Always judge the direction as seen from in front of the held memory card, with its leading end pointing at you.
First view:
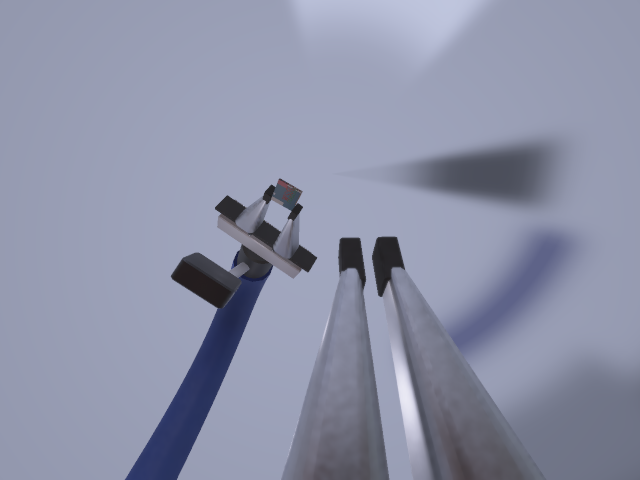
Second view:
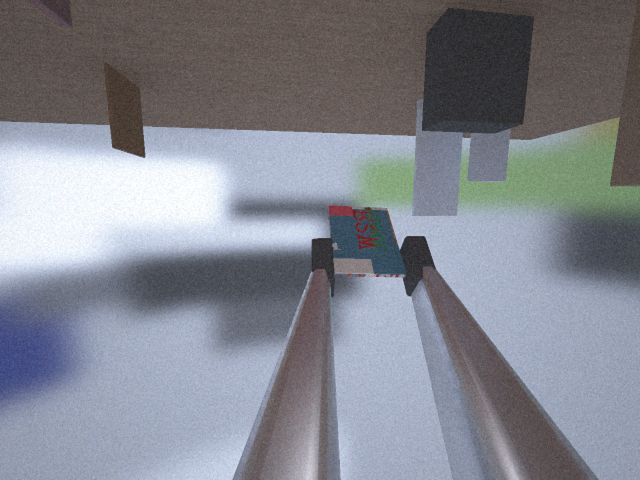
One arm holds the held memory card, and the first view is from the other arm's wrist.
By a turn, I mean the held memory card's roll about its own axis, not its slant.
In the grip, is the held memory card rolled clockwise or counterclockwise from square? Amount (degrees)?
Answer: Counterclockwise, 6°
